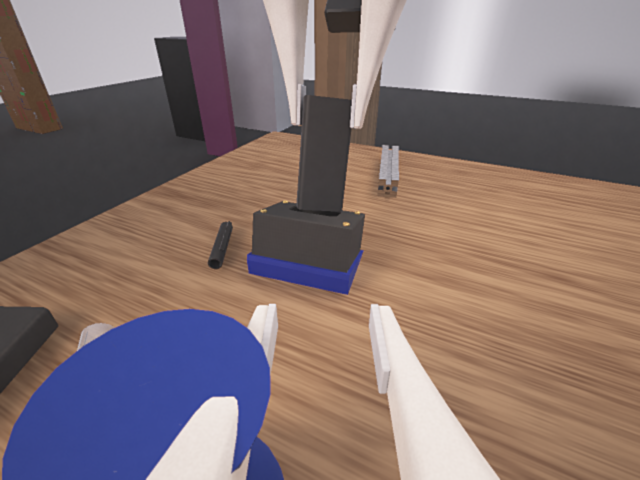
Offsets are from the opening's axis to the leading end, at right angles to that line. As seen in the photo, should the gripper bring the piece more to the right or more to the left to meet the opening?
It should bring it more to the left.

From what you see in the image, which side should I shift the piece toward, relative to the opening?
The left
